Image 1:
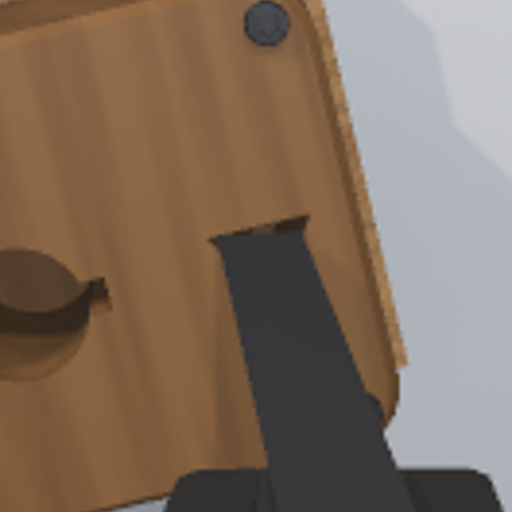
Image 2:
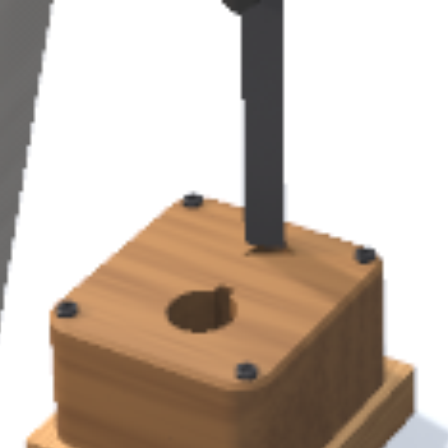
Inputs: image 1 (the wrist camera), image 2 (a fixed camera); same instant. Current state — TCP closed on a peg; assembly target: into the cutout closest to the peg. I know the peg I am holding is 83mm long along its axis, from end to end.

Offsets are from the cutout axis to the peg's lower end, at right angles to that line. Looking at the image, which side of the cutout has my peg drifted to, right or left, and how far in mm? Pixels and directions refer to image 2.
Left, 0.9 mm
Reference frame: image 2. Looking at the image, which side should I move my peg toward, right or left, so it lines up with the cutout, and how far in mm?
Right, 0.9 mm
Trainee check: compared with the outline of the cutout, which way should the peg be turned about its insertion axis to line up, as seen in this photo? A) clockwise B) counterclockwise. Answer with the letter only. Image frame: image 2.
B
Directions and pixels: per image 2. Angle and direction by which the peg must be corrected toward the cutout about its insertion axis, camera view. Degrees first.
12° counterclockwise
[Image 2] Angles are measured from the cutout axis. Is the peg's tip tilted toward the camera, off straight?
Yes.
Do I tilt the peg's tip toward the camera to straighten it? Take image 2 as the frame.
No.
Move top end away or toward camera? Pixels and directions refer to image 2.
toward
